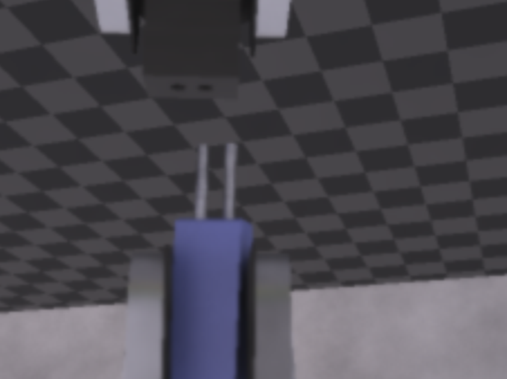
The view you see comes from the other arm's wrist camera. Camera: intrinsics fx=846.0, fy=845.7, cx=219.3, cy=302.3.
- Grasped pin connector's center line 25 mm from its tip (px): (208, 358)
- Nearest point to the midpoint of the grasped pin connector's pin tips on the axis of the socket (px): (189, 163)
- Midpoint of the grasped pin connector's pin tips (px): (217, 145)
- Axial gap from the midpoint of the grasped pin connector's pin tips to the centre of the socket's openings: 10.0 mm
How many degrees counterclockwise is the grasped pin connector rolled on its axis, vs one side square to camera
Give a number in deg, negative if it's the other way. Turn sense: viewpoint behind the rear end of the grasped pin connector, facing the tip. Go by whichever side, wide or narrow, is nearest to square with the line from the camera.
19
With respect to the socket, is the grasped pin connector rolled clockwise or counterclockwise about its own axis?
Counterclockwise
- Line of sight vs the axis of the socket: 71°
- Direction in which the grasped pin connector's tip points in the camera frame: [0.04, -1.00, 0.04]
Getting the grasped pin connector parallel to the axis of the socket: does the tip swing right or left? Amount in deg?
Left, 1°
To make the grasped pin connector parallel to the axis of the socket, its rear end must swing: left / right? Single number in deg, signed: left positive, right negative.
-1
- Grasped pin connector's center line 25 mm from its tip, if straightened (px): (211, 359)
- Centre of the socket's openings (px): (191, 87)
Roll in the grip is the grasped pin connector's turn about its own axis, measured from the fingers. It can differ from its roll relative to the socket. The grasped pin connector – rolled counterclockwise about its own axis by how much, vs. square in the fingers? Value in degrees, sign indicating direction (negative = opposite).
18
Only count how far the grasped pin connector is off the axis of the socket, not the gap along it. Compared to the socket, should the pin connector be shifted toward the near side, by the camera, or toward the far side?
Toward the far side, 9.2 mm.
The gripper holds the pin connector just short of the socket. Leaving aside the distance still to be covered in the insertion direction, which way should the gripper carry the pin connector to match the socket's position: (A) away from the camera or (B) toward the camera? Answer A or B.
A
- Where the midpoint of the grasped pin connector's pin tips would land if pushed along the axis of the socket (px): (219, 63)
